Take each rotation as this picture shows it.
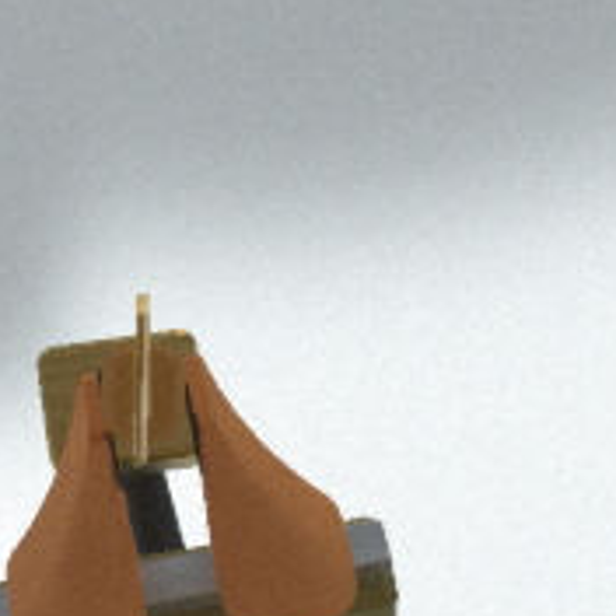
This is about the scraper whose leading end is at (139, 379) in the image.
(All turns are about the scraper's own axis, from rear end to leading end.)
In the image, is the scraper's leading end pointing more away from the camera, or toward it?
toward
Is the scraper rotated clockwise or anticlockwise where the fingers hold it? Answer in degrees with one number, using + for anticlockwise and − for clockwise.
-12
